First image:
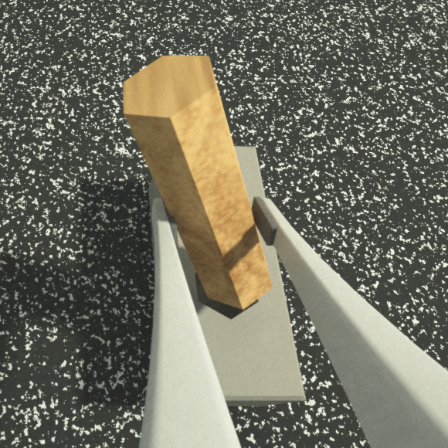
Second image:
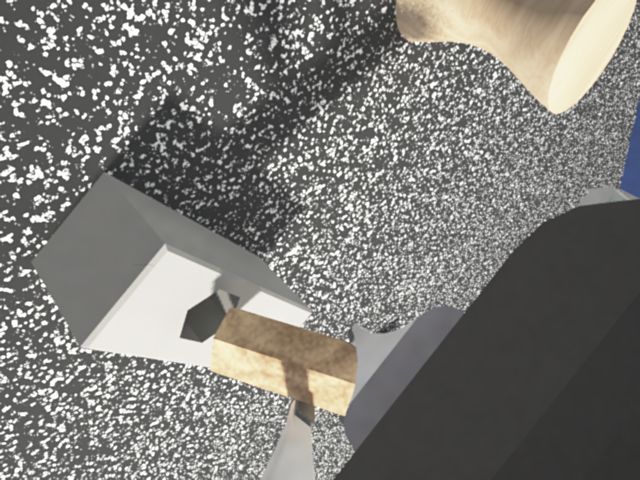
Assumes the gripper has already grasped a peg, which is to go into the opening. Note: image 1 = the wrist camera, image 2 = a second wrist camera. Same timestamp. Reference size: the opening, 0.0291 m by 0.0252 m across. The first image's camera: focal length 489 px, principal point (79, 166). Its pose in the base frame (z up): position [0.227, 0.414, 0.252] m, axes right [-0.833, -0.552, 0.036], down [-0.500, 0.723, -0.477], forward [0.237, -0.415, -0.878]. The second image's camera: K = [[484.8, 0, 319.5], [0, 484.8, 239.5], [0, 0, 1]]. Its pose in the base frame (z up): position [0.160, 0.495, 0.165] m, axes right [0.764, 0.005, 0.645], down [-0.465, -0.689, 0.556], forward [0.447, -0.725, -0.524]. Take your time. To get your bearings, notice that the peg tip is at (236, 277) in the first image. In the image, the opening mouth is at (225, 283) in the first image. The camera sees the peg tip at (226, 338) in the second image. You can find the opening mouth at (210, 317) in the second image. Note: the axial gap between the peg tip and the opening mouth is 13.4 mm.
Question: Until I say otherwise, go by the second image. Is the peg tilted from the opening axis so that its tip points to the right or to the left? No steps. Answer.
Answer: Left

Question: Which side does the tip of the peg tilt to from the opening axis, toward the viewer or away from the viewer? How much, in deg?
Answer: 8° toward
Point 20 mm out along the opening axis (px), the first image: (241, 270)
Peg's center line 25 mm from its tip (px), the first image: (223, 241)
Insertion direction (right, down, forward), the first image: [-0.04, 0.48, 0.88]
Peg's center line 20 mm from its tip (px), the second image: (274, 353)
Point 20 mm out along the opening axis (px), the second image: (237, 350)
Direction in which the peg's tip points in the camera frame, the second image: [-0.94, -0.24, 0.23]
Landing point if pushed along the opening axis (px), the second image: (209, 316)
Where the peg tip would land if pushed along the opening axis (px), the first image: (226, 286)
